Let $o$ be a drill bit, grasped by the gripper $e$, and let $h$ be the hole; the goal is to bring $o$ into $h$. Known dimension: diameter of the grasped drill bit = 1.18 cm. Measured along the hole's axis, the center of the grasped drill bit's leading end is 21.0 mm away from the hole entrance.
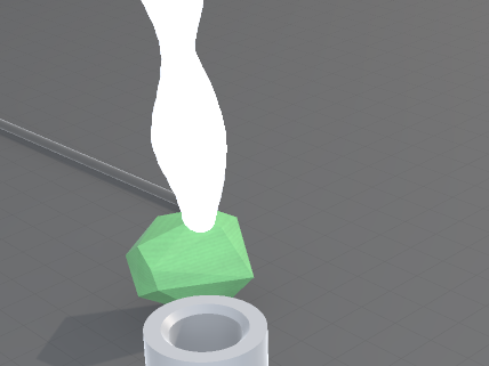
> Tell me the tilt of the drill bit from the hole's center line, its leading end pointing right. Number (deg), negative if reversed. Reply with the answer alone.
4
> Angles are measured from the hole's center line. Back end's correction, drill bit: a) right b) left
a
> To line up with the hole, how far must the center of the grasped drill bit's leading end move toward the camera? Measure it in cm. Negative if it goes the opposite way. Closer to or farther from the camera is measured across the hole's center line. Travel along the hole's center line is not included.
0.02
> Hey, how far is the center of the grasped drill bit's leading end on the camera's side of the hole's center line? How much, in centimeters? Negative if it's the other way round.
-0.02
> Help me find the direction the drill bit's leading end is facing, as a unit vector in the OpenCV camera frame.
[0.11, 0.91, 0.41]
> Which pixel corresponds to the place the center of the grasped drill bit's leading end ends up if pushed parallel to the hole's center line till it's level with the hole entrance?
[203, 326]
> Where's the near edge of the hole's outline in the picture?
[206, 347]
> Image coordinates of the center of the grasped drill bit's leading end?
[198, 216]
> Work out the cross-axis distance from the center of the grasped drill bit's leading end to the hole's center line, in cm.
0.03 cm
